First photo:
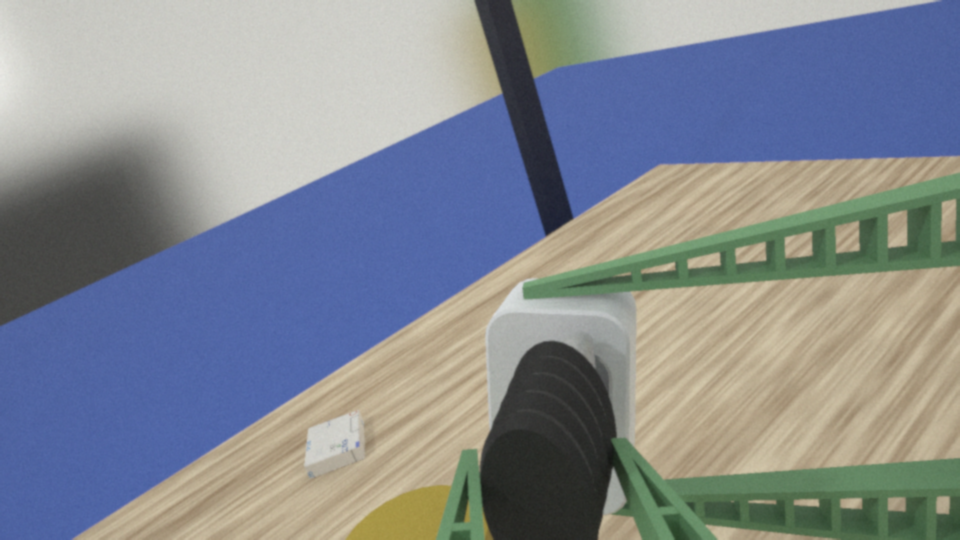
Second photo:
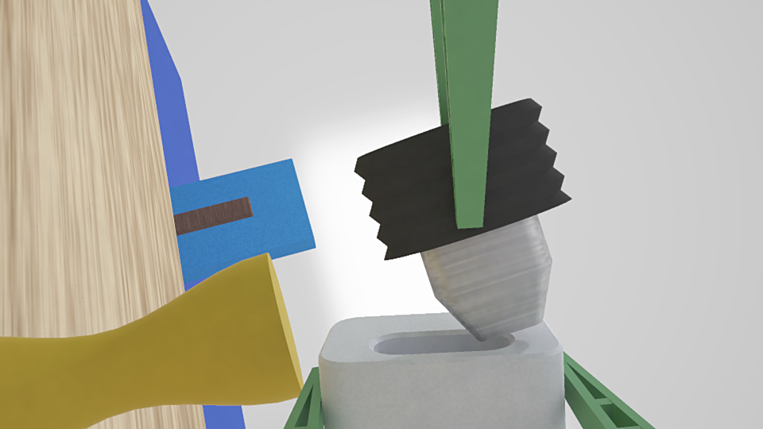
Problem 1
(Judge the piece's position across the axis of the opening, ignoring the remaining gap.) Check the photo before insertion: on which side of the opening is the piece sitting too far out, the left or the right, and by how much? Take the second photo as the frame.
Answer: The right, 16.2 mm
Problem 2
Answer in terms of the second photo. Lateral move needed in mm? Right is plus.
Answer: -16.2 mm
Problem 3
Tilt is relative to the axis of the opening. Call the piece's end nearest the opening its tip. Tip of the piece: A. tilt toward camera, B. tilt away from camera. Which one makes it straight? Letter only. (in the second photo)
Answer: B
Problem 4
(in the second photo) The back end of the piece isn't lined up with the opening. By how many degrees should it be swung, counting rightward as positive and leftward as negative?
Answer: +15°
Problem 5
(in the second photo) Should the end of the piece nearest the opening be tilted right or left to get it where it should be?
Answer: left
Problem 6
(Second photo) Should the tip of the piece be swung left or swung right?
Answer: It should be swung left.
